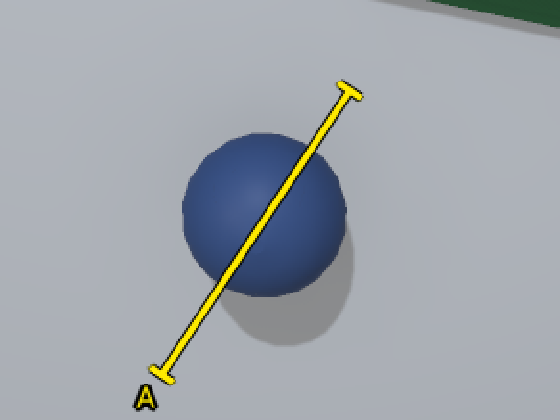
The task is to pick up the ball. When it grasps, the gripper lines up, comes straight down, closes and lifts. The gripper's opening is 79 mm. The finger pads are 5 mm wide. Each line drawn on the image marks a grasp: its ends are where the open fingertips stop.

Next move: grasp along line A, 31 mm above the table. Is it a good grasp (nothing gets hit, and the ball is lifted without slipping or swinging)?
No
